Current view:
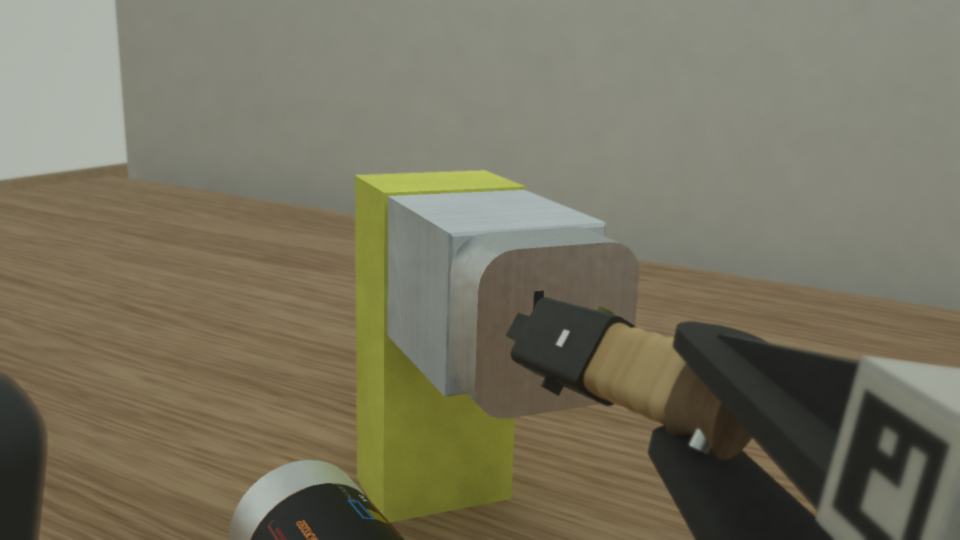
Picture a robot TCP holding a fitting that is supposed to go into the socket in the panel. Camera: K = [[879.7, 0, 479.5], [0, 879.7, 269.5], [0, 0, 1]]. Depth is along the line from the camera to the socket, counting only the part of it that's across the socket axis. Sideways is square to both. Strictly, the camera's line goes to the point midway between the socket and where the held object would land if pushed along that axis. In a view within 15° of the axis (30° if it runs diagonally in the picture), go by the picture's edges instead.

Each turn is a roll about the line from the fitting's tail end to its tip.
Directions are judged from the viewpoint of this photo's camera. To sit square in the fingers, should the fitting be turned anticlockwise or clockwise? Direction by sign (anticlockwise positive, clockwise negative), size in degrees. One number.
25
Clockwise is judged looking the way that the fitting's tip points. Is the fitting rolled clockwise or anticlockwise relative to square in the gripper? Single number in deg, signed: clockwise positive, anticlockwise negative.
25
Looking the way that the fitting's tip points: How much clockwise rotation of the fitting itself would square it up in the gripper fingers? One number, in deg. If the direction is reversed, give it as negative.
-25
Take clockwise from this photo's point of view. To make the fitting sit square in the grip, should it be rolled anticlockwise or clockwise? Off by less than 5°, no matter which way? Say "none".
Anticlockwise
